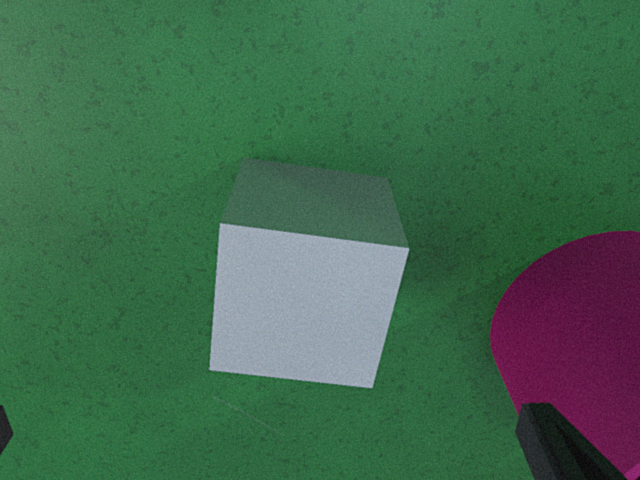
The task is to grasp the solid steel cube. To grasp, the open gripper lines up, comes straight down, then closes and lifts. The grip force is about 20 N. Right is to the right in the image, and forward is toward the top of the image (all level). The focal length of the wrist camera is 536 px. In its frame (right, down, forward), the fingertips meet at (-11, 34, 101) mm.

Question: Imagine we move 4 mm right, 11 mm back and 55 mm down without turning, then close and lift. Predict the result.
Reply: It's held firmly, and lifts cleanly.

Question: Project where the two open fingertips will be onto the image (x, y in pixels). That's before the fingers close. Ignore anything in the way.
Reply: (129, 300) and (462, 299)

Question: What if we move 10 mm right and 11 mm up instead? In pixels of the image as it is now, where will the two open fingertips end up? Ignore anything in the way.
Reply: (38, 468) and (599, 466)

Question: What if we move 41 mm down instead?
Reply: (89, 295) and (465, 295)

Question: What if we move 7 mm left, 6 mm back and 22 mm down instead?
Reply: (34, 366) and (452, 365)

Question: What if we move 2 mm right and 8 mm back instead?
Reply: (29, 448) and (519, 446)

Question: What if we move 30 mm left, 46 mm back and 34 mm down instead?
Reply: (7, 445) and (346, 444)

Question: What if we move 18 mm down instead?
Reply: (49, 356) and (491, 355)
